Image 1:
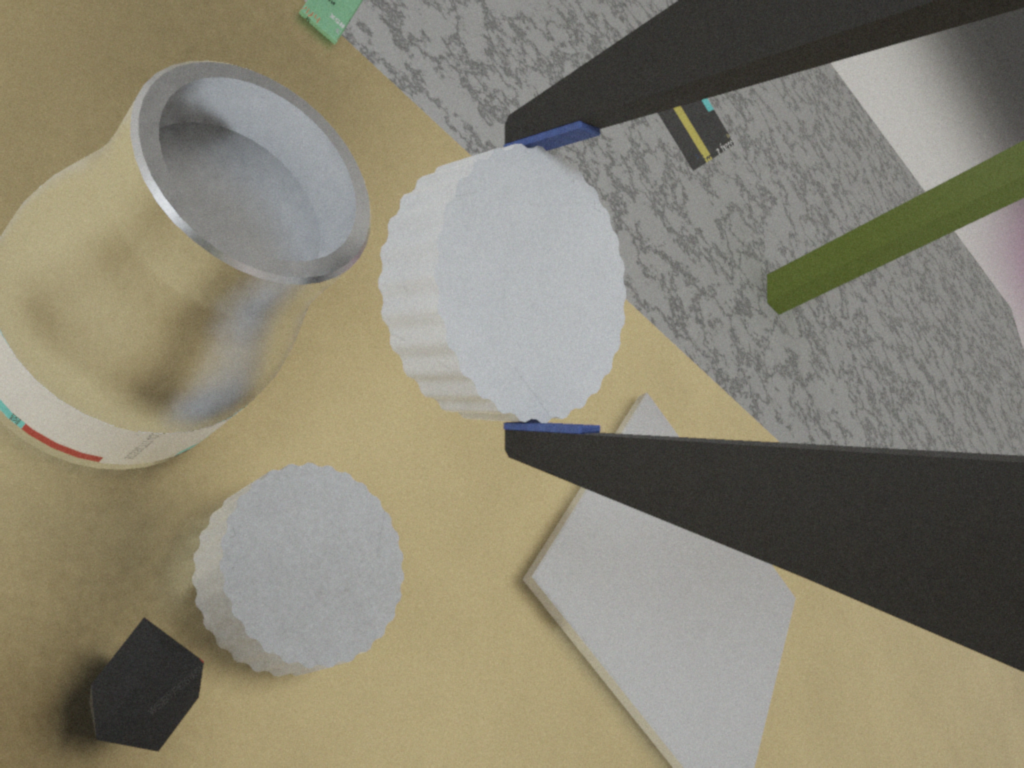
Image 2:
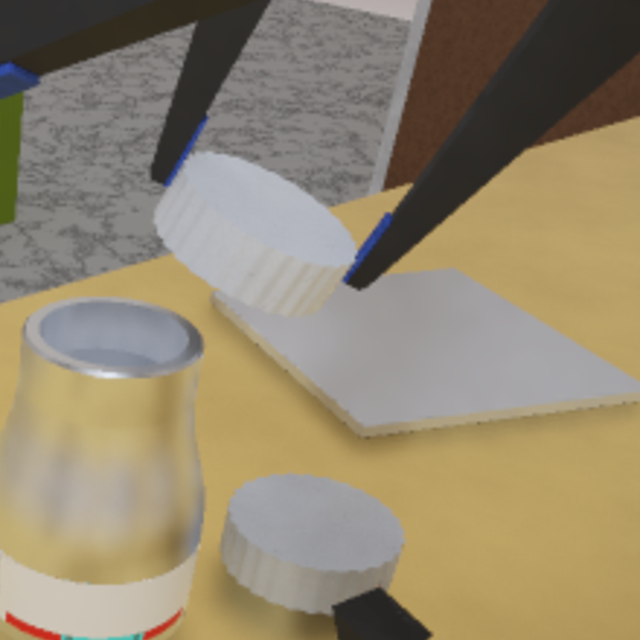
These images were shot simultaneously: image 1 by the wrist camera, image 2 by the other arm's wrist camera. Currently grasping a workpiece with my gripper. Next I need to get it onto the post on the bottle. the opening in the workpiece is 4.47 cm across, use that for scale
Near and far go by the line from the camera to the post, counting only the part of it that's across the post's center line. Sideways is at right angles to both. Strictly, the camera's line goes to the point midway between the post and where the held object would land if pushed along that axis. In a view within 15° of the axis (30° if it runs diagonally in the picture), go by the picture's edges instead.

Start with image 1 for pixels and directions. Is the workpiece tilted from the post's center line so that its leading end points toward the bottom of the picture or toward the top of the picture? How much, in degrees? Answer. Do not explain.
up, 16°

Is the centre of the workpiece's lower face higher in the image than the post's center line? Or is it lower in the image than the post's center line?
lower

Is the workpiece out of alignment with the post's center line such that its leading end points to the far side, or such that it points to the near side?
far side

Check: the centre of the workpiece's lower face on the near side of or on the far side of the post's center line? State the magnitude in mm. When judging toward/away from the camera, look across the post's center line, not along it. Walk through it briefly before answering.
Image 1: leading end at x=485, y=292, post at x=266, y=168
Image 2: leading end at x=238, y=256, post at x=113, y=332
Let g be the gap along the axis, d the offset away from image 1's camera, and s the offset downward in image 1
s ≈ 41.4 mm
In image 1 it looks 9.0 mm out along the axis: 0.72 g + 0.68 d - 0.14 s = 9.0
In image 2 it looks 28.7 mm across the axis (right is positive): -0.53 d + 0.85 s = 28.7
Solving: g = 9.0 mm, d = 12.2 mm
Answer: far side, 12.2 mm
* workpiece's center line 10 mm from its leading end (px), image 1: x=522, y=287
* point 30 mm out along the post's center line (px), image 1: x=361, y=55
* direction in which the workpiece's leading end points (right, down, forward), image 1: [-0.70, 0.00, 0.71]
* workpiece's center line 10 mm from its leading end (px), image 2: x=260, y=223
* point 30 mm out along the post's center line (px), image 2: x=129, y=210
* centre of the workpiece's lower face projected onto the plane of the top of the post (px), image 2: x=231, y=290
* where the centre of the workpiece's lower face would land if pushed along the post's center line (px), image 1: x=455, y=312
